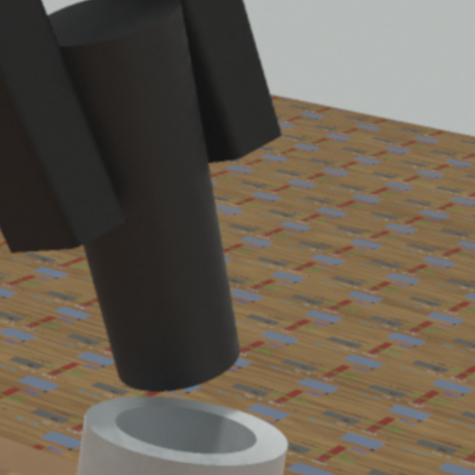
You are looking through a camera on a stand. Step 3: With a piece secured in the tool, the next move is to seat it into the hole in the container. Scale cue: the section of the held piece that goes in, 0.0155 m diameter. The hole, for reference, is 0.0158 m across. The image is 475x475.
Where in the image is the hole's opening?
(185, 429)
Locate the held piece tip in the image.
(178, 360)
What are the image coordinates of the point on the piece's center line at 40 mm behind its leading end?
(106, 29)
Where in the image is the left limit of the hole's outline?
(115, 418)
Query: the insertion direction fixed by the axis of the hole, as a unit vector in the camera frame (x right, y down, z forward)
[-0.11, 0.94, 0.31]
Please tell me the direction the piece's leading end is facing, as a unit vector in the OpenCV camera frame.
[0.23, 0.86, 0.46]
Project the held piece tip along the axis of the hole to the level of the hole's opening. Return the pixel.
(173, 398)
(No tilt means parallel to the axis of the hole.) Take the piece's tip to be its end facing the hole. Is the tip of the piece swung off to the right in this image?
Yes.
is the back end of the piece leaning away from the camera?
no
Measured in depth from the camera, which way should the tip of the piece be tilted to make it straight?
Toward the camera
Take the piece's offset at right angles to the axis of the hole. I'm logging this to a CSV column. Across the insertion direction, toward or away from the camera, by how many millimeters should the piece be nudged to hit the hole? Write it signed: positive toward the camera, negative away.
10.8
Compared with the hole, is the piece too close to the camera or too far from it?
Too far
